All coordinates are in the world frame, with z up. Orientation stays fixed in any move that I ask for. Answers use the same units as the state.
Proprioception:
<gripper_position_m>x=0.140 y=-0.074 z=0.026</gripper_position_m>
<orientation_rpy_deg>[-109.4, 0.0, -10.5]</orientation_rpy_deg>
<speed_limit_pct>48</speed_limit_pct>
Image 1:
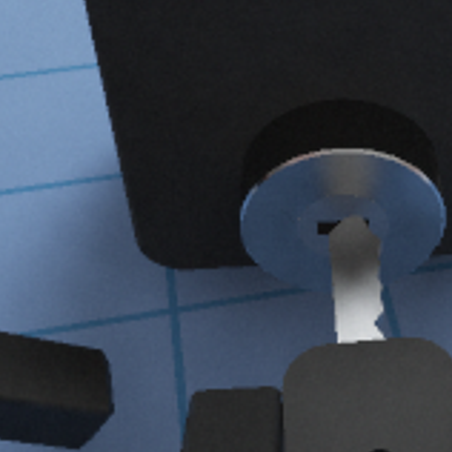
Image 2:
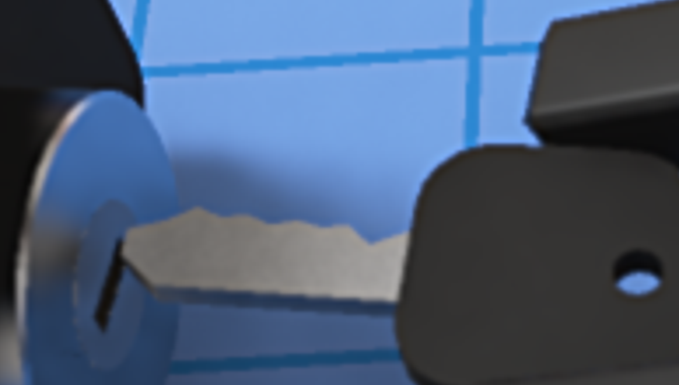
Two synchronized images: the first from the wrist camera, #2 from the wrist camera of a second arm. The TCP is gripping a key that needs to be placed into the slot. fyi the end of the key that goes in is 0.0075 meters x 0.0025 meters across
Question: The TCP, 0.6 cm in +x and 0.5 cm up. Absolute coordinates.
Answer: x=0.146 y=-0.074 z=0.031
